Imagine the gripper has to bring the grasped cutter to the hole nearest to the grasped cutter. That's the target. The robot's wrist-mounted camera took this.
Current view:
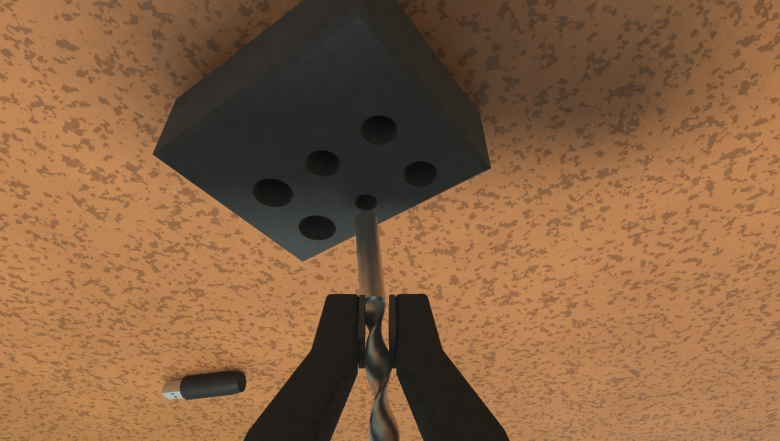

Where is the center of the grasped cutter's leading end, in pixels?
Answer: (365, 216)
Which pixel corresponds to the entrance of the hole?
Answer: (366, 202)
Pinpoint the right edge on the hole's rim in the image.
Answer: (377, 202)
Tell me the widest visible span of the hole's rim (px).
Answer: 23
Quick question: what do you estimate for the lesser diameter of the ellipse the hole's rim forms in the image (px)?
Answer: 16
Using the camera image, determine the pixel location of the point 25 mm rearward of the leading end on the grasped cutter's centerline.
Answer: (371, 287)
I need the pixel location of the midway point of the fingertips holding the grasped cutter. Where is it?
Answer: (377, 309)
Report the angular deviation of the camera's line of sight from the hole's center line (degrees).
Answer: 46
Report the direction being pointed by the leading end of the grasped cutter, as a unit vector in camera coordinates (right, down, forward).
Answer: [-0.09, -0.74, 0.67]
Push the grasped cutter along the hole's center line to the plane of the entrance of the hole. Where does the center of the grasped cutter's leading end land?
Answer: (366, 199)
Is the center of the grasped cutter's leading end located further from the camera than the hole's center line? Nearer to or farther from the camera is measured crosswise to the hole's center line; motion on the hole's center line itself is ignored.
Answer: No
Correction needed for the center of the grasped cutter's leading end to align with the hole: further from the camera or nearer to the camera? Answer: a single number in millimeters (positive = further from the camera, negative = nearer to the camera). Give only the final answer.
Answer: 1
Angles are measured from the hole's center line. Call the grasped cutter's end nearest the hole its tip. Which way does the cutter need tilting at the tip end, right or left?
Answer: Right
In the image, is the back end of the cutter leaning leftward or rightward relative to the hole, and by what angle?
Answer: Rightward, 5°
